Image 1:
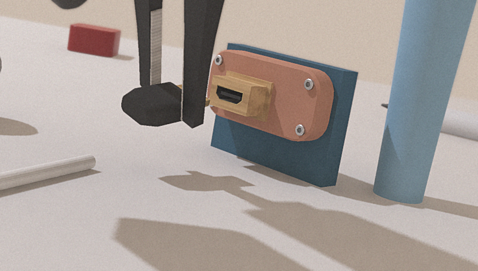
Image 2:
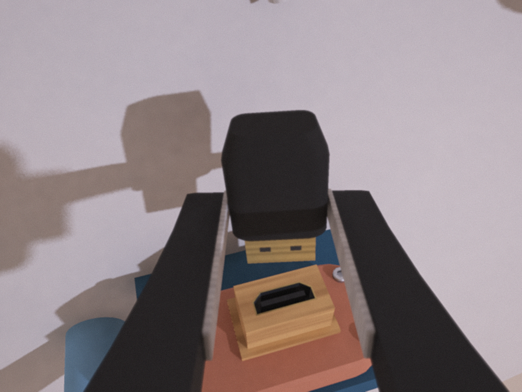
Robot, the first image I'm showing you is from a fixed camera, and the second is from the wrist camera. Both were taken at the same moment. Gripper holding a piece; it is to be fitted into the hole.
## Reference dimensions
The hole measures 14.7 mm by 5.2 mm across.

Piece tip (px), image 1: (197, 96)
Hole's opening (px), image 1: (229, 95)
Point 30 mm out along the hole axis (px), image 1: (175, 94)
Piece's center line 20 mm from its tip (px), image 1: (159, 104)
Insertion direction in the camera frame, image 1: [0.67, -0.03, 0.74]
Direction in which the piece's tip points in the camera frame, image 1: [0.68, -0.19, 0.70]
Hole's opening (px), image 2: (283, 296)
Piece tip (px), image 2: (281, 254)
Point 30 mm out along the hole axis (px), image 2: (286, 224)
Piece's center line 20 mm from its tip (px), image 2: (276, 181)
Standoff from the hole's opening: 19 mm
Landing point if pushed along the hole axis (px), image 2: (279, 296)
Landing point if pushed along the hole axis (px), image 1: (230, 96)
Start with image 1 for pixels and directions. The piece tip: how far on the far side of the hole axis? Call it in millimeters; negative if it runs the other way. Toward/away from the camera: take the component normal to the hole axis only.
-1
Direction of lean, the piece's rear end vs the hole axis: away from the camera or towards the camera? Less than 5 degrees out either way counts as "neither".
neither
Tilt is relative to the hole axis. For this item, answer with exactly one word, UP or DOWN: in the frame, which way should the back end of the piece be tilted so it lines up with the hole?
UP
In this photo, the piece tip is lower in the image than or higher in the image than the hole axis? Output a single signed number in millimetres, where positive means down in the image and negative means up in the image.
+1
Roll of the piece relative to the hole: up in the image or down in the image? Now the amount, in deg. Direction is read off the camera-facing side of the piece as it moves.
15 degrees down
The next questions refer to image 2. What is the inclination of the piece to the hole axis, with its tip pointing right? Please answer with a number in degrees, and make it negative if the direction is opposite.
+4
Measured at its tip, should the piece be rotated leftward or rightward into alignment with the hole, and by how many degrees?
Leftward, 4°
